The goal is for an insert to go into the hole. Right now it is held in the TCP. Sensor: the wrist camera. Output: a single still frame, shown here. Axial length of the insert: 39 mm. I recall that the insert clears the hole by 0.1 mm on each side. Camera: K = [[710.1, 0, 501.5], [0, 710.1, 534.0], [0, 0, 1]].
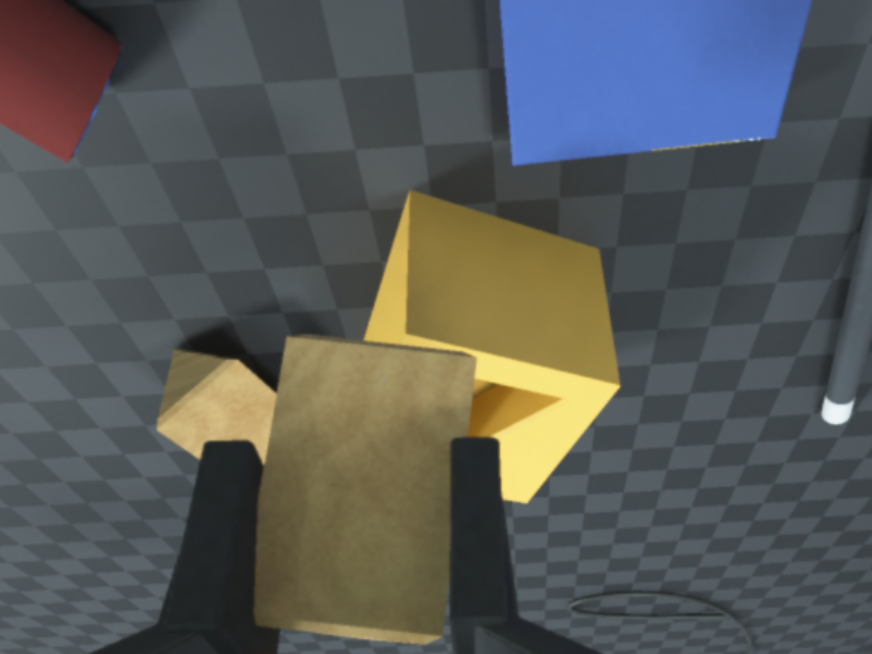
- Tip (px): (391, 361)
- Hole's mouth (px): (491, 411)
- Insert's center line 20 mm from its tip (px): (371, 496)
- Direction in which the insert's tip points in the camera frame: [0.11, -0.98, 0.17]
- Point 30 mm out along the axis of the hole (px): (497, 540)
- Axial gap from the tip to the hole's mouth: 20.3 mm
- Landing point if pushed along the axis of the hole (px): (395, 263)
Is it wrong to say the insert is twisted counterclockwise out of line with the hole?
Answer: No
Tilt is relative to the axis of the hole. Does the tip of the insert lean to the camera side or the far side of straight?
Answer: It leans to the camera side, by 19°.
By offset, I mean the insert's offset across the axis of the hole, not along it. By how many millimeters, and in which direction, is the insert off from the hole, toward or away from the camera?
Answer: 36.9 mm toward the camera
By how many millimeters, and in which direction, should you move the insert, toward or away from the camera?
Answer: 36.9 mm away from the camera
